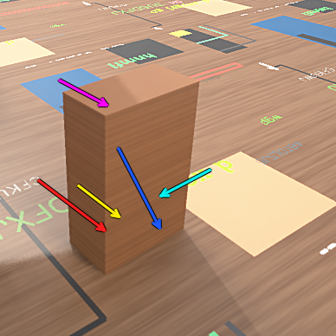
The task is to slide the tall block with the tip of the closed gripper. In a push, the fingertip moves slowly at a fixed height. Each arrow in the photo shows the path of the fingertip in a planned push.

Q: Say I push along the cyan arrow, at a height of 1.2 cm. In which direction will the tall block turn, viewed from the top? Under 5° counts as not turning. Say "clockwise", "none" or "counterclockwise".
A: none
